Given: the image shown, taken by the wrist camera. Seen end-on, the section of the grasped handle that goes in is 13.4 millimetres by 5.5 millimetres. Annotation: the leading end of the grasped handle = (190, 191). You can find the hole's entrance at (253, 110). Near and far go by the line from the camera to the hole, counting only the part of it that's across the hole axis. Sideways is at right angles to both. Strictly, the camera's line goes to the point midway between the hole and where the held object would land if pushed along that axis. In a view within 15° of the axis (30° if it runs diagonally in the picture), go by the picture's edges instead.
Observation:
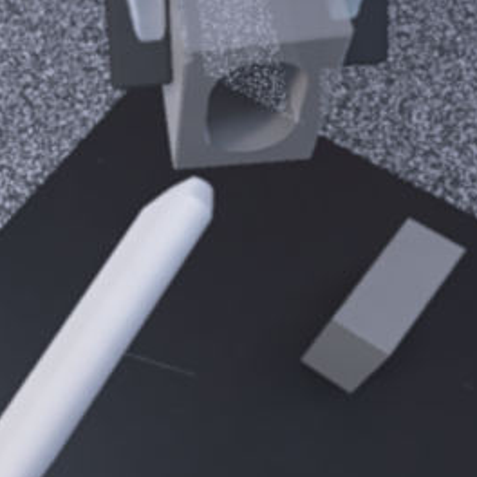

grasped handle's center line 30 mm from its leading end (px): (67, 375)
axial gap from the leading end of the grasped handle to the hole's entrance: 13.9 mm
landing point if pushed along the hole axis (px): (179, 107)
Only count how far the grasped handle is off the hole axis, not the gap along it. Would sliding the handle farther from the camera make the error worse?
No
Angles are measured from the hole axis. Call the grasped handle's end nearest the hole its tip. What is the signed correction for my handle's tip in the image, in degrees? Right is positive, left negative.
-34°
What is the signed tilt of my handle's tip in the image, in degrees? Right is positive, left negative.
34°
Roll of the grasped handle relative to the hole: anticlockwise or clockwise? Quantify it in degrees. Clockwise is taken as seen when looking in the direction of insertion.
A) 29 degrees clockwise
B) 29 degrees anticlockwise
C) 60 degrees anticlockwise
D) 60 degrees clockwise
A
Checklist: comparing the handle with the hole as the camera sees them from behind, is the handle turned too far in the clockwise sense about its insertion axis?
Yes
